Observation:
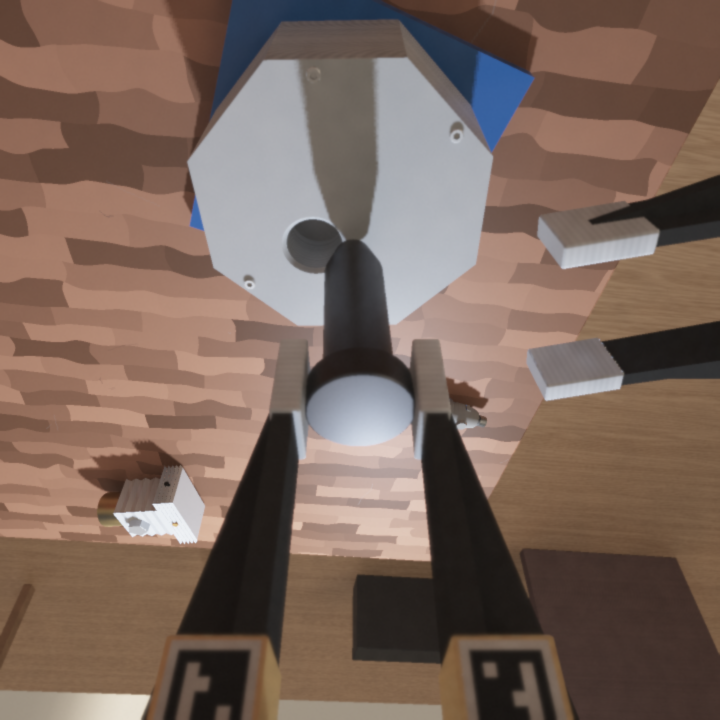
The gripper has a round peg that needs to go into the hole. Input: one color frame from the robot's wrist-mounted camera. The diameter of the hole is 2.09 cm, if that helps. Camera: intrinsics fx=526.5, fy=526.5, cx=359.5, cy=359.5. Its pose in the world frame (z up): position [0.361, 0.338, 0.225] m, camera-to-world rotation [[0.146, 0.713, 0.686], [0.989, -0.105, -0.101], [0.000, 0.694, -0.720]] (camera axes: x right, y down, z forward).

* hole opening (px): (314, 246)
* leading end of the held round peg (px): (352, 254)
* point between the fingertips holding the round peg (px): (359, 364)
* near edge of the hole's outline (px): (315, 221)
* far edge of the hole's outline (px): (313, 270)
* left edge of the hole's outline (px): (286, 244)
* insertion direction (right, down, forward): [0.00, -0.69, 0.72]
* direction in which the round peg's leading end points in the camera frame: [-0.04, -0.69, 0.72]
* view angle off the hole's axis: 32°
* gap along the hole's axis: 5.3 mm
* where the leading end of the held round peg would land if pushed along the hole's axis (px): (353, 247)

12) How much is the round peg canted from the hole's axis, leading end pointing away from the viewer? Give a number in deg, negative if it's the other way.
0

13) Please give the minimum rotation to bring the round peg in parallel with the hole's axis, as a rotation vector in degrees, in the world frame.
[2, 0, 0]

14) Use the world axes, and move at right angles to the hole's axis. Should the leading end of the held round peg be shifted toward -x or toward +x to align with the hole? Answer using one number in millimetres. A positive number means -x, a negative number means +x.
2.2

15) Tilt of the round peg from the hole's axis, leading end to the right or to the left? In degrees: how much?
left, 2°
